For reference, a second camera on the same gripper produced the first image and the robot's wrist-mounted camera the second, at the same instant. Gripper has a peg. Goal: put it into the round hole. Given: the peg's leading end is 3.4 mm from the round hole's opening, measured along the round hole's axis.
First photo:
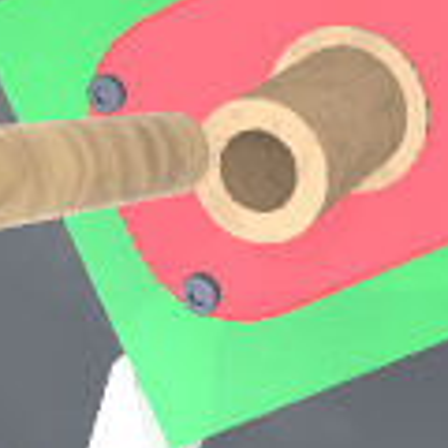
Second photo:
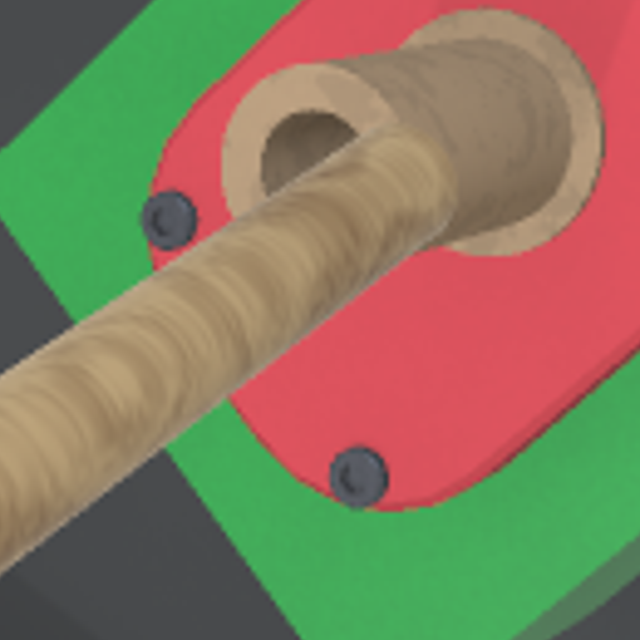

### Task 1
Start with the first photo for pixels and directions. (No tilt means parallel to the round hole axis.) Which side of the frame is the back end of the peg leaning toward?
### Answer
Right
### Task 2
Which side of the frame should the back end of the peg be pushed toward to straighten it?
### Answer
Left
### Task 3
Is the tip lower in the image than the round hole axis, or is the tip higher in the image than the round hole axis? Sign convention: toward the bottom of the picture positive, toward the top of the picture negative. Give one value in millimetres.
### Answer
-1.7
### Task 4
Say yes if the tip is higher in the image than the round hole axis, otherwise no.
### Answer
yes
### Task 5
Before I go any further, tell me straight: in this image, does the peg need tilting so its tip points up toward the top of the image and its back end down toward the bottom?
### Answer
Yes
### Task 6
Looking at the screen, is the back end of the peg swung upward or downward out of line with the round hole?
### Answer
upward
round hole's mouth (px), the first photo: (258, 170)
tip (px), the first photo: (171, 152)
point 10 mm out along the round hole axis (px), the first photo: (218, 198)
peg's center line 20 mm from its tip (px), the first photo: (86, 164)
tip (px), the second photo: (400, 183)
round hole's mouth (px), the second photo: (315, 171)
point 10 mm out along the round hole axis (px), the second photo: (239, 188)
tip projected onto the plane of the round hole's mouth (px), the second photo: (423, 177)
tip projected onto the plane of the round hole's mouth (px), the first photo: (185, 144)
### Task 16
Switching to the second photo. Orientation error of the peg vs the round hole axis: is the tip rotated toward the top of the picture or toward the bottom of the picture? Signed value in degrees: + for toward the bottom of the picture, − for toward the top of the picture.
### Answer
-10.5
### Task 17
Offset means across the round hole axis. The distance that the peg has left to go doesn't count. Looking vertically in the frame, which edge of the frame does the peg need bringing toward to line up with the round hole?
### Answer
The top edge
